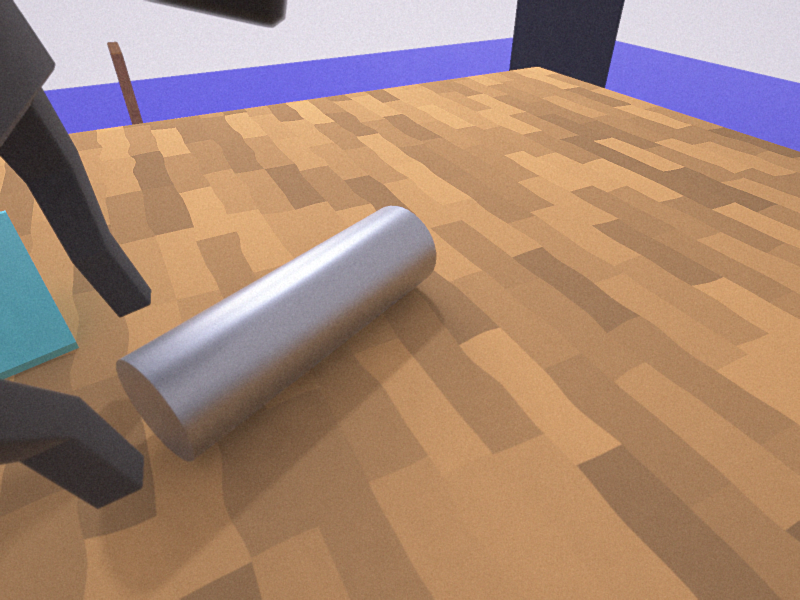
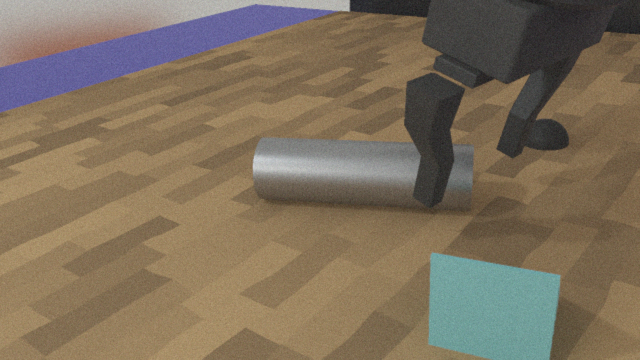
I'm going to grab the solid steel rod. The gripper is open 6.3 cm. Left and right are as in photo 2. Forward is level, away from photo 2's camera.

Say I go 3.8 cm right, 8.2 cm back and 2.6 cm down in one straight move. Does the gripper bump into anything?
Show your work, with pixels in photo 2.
Path of the gripper's tip: [471, 173] to [608, 312]
Height above the table: 2.5 cm to -0.1 cm
After 4.5 cm, a finger hits the wedge at [488, 277].
Answer: Yes
